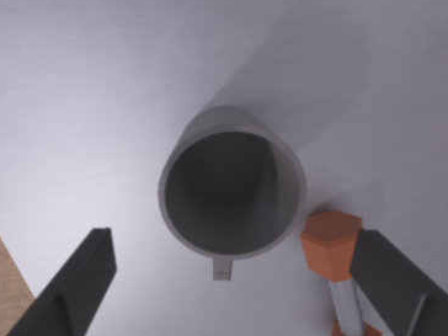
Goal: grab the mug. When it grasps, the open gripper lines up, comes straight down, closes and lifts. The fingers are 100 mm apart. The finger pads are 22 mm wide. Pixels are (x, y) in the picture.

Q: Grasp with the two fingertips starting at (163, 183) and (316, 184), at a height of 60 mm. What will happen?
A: It's held firmly, and lifts cleanly.
